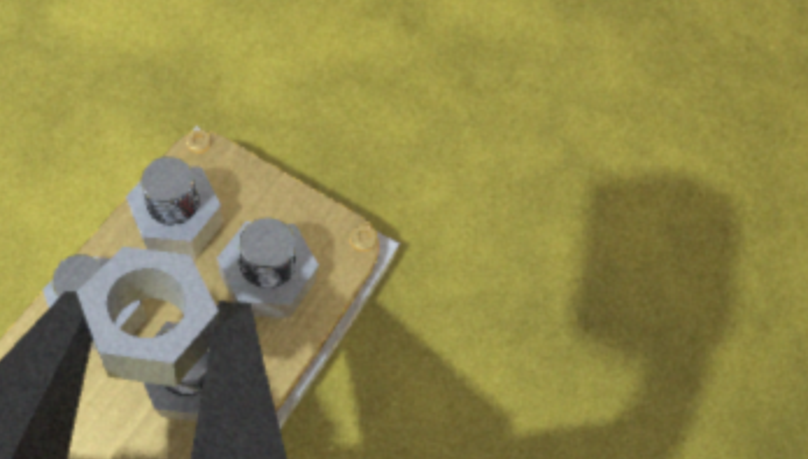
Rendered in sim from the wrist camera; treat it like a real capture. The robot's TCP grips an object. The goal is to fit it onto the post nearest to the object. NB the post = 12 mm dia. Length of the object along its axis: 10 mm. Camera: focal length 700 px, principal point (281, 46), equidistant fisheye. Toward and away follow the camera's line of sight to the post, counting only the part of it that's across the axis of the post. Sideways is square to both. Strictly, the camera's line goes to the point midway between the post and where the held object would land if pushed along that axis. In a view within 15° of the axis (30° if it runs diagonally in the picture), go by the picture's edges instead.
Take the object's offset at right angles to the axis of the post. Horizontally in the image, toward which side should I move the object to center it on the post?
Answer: The right.

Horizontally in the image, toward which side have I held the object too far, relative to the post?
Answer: The left.

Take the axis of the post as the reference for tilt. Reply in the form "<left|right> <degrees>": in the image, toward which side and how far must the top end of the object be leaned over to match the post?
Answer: left 8

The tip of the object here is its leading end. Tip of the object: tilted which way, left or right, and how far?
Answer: 8° to the left

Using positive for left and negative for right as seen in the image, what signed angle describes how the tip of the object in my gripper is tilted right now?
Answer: 8°

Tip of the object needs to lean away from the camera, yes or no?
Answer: Yes
